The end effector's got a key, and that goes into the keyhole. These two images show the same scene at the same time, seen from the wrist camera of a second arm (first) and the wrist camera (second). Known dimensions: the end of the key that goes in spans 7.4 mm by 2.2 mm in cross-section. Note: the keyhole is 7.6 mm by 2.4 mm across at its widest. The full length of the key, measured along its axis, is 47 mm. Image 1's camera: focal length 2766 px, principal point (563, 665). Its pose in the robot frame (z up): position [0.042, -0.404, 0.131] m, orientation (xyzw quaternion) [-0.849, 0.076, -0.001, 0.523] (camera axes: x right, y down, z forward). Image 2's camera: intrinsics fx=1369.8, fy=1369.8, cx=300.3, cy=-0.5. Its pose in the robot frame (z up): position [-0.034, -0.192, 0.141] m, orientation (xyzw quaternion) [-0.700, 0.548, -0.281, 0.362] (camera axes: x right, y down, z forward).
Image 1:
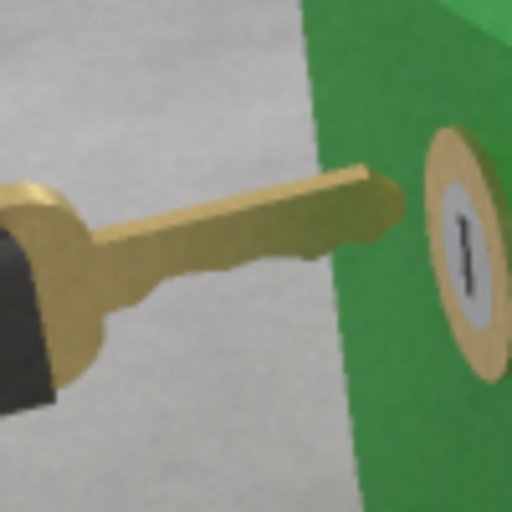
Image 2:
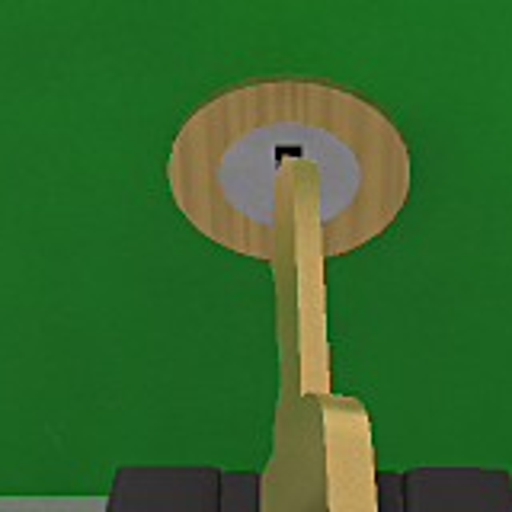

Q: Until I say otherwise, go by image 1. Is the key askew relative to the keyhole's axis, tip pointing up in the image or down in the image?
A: Up
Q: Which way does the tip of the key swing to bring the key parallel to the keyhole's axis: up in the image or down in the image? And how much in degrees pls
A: Down, 3°
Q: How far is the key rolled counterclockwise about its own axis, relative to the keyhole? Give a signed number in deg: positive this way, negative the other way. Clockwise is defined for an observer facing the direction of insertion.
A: -17
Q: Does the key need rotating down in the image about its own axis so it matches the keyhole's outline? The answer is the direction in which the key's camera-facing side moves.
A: No
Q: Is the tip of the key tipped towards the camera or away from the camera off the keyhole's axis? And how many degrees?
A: Away, 1°
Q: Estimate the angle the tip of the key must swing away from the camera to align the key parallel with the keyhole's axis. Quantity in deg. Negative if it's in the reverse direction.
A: -1
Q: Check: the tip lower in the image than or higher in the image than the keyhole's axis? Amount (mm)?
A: Higher, 6 mm
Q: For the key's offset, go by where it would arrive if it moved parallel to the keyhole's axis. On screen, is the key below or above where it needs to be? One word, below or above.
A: above
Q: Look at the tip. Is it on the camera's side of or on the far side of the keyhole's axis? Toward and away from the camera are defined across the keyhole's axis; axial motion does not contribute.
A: Camera's side
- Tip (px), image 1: (400, 198)
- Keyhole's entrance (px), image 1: (467, 256)
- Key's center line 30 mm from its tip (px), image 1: (69, 281)
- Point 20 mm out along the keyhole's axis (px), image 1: (251, 298)
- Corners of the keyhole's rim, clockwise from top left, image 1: (458, 211), (467, 218), (475, 300), (466, 292)
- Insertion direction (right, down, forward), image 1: [0.93, -0.23, 0.28]
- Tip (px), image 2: (291, 165)
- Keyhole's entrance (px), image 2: (289, 176)
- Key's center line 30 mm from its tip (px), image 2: (302, 467)
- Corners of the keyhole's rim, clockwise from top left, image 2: (275, 145), (301, 145), (302, 205), (276, 205)
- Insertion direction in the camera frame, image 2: [0.01, -0.58, 0.81]
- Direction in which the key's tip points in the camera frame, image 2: [-0.03, -0.62, 0.79]
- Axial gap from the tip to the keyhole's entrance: 6 mm
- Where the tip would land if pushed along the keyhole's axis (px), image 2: (292, 123)
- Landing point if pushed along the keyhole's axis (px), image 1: (461, 186)
